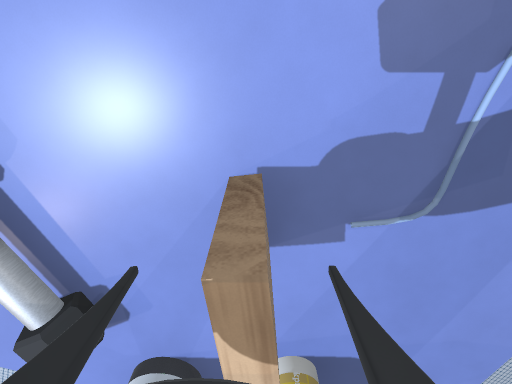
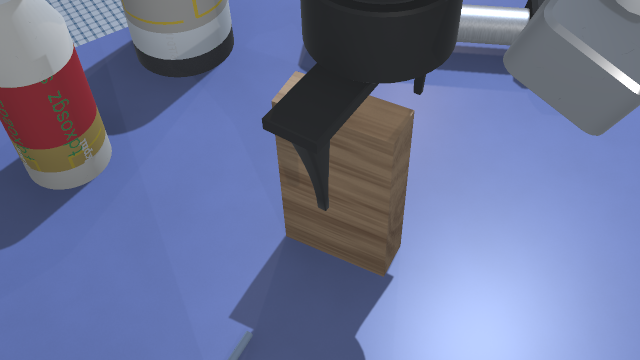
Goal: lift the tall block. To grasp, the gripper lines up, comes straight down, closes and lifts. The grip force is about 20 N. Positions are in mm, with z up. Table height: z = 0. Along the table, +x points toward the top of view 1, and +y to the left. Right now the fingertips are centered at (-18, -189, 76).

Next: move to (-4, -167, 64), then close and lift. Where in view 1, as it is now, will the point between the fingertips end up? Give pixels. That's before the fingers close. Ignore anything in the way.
(184, 224)

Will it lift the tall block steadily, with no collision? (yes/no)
no

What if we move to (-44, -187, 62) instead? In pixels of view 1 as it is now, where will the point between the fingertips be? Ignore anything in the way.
(234, 291)

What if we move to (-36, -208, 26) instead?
(270, 239)

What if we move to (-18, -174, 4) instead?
(219, 198)
